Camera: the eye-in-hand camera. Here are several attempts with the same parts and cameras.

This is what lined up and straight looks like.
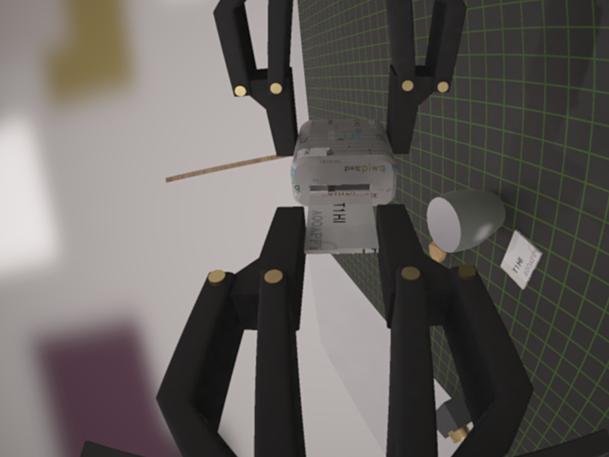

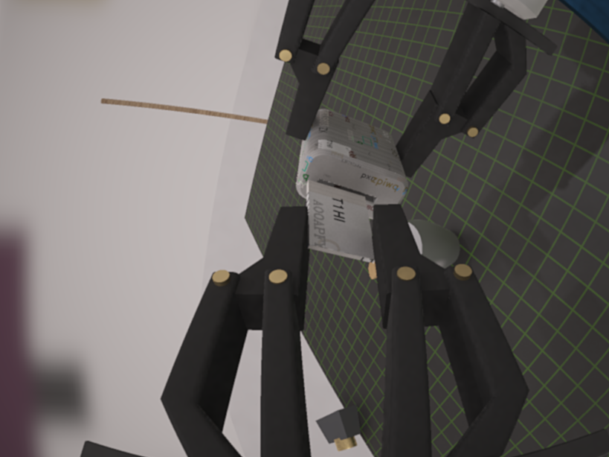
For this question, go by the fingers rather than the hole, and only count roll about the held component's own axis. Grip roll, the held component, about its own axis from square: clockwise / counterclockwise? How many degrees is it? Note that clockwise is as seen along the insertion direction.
Clockwise, 26°
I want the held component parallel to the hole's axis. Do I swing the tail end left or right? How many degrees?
Left, 2°
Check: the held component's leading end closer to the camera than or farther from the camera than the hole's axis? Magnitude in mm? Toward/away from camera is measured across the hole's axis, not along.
Closer, 2.0 mm
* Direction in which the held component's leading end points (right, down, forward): [-0.07, -0.70, 0.71]

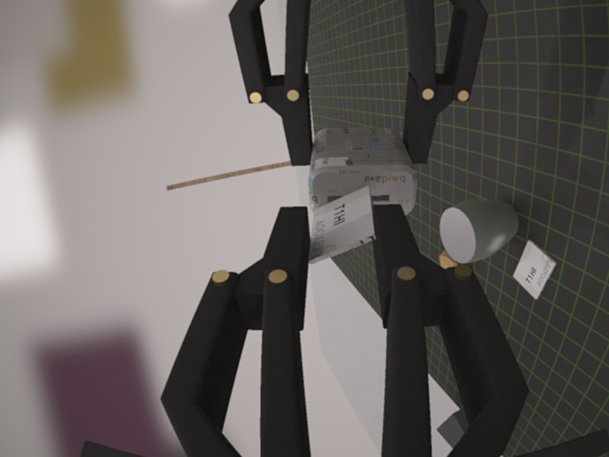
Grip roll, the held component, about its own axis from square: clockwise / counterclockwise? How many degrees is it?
Counterclockwise, 26°
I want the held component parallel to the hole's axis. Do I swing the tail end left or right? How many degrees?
Right, 1°
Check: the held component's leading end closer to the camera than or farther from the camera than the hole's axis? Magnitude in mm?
Closer, 0.7 mm
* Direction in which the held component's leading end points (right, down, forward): [0.01, -0.55, 0.84]

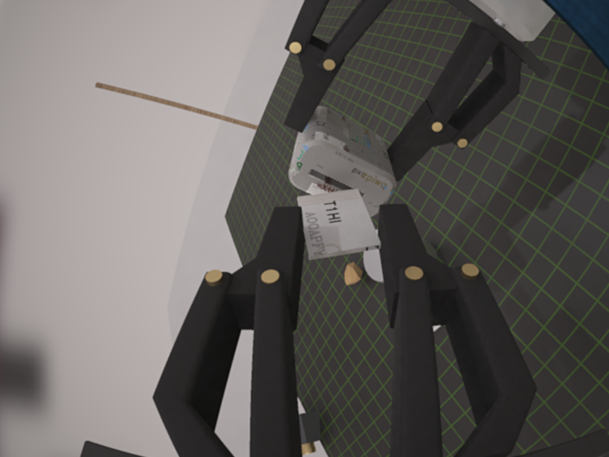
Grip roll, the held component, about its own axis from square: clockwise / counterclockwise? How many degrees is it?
0°
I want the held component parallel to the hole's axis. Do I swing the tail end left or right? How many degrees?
Left, 11°
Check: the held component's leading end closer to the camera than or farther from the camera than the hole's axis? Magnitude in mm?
0.0 mm
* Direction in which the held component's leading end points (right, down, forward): [-0.20, -0.63, 0.75]

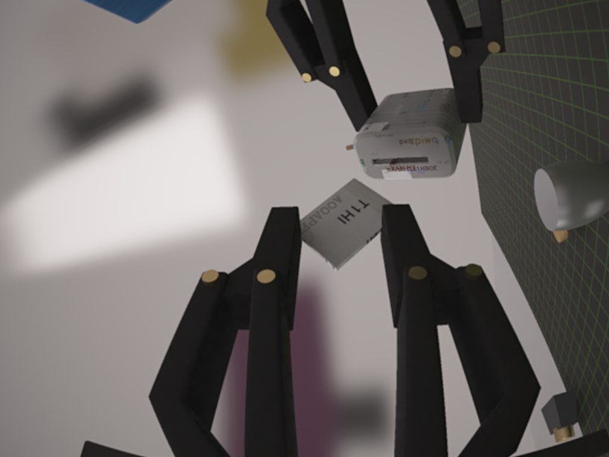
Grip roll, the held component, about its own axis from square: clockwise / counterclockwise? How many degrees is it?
Counterclockwise, 10°
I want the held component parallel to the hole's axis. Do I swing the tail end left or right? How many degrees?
Right, 20°
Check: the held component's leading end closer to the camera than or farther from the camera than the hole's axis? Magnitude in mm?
Farther, 0.6 mm
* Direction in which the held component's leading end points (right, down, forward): [0.72, -0.59, 0.35]

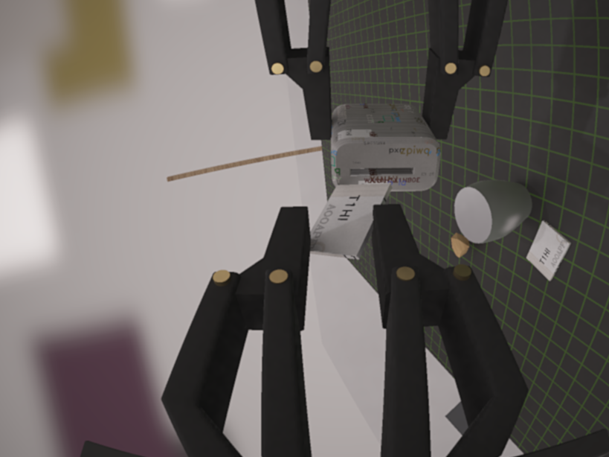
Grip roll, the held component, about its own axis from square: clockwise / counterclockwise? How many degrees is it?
Counterclockwise, 28°
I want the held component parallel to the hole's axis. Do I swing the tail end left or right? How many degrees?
Right, 28°
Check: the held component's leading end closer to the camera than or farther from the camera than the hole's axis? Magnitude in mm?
Farther, 1.0 mm
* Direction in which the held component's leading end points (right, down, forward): [0.41, -0.76, 0.51]
